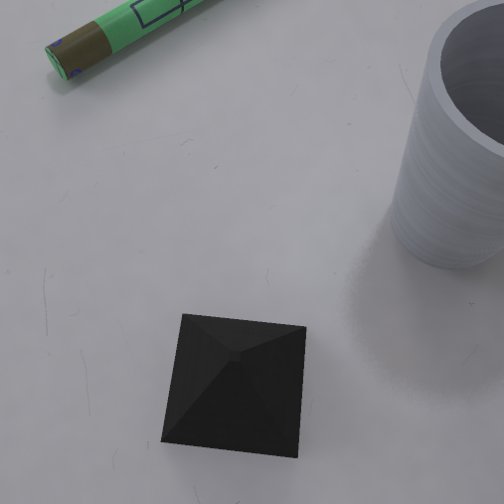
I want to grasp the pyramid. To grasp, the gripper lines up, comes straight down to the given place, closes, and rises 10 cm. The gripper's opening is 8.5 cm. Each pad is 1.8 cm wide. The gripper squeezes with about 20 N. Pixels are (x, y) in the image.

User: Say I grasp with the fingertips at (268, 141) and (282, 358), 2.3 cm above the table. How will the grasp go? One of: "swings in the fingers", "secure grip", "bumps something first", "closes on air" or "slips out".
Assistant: bumps something first
